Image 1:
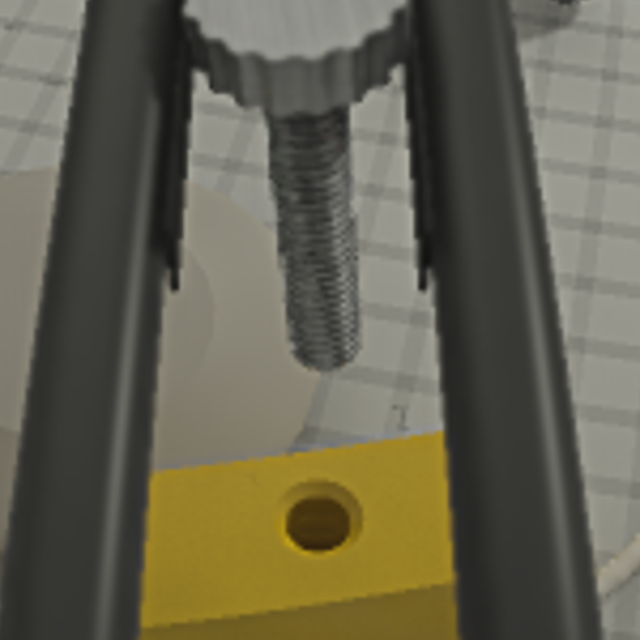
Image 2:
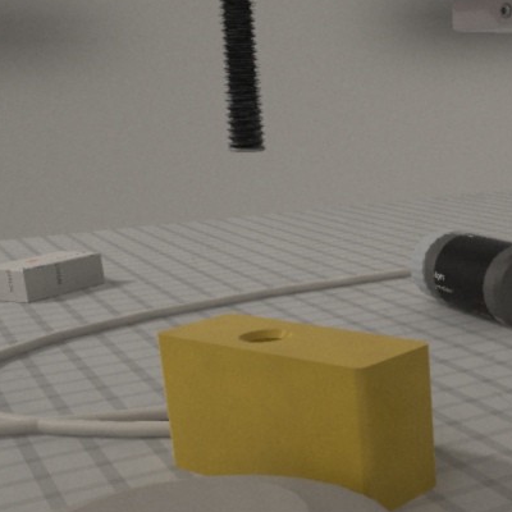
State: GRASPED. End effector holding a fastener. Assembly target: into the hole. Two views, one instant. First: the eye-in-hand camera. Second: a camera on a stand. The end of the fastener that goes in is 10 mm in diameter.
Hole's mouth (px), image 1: (318, 518)
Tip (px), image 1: (325, 343)
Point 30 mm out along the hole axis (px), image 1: (320, 421)
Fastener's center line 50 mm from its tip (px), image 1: (303, 82)
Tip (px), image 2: (247, 150)
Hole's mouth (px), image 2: (265, 335)
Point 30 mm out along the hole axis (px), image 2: (254, 228)
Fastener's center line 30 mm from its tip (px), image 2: (238, 31)
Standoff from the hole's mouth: 51 mm
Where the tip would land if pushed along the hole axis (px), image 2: (266, 334)
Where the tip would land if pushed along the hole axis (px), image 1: (321, 521)
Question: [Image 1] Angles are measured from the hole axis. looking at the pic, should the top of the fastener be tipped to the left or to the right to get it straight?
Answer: right
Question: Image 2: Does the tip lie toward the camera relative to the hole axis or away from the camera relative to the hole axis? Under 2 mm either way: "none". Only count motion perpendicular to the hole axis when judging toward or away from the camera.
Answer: none
